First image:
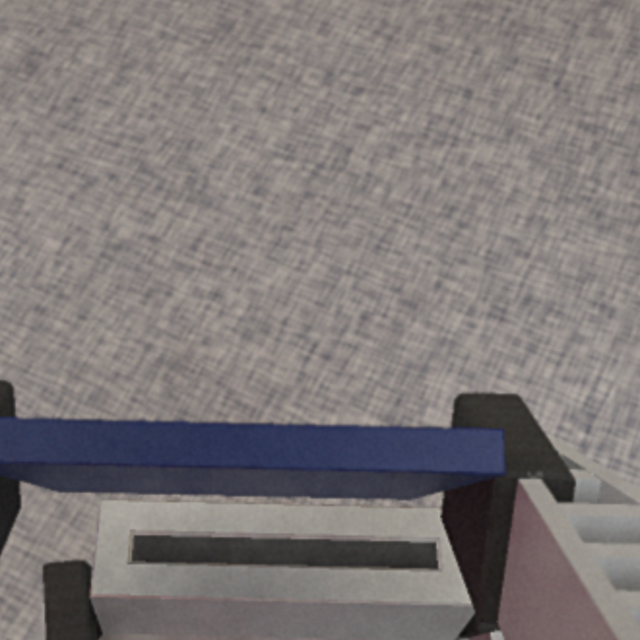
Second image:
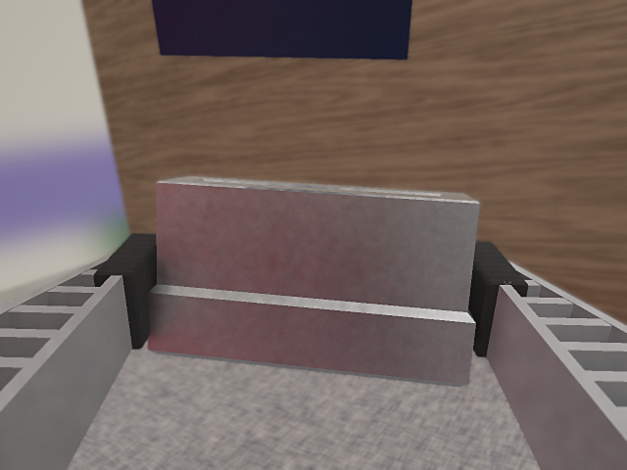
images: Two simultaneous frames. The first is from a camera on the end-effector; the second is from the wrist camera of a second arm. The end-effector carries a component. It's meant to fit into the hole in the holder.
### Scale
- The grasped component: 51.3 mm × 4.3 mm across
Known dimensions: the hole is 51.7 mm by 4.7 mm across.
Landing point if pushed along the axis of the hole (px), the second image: x=277, y=184
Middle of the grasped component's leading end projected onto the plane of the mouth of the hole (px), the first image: x=233, y=545
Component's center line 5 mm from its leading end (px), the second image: x=280, y=30

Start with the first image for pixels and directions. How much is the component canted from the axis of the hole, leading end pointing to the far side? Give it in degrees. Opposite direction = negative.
+20

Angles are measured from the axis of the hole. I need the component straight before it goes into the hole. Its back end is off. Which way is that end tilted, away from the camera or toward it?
Toward the camera.

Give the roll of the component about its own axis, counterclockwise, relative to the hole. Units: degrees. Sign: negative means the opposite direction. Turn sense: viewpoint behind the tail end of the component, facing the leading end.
0

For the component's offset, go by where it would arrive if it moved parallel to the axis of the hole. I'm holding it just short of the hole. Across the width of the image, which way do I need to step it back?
To the right.
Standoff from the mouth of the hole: 26.6 mm

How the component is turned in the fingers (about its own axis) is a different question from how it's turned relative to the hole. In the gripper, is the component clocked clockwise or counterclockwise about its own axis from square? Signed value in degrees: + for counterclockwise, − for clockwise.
0
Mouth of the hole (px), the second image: x=317, y=187
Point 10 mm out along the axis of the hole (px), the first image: x=289, y=528
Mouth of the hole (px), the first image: x=285, y=550
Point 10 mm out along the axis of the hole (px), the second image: x=319, y=139
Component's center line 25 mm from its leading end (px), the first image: x=233, y=467
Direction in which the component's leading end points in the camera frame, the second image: [0.01, 0.86, 0.51]
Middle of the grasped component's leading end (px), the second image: x=281, y=55
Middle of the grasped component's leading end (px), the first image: x=235, y=481

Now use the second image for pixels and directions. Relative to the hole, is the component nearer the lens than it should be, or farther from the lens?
Farther
